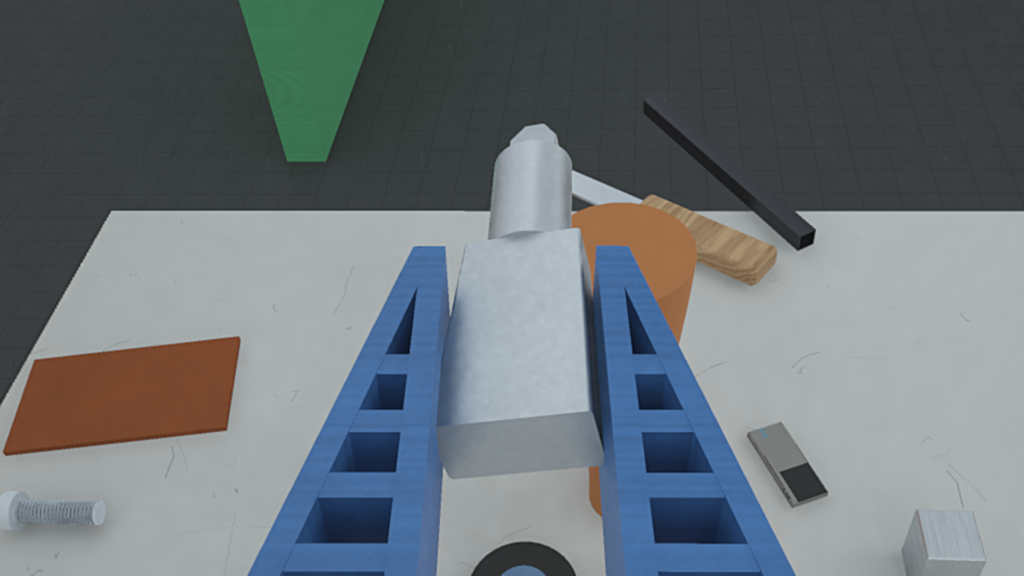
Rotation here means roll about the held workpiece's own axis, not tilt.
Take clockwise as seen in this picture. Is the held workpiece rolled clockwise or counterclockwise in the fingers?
counterclockwise
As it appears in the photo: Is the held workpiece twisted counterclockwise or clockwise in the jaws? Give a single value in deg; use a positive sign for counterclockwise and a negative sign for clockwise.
12.6
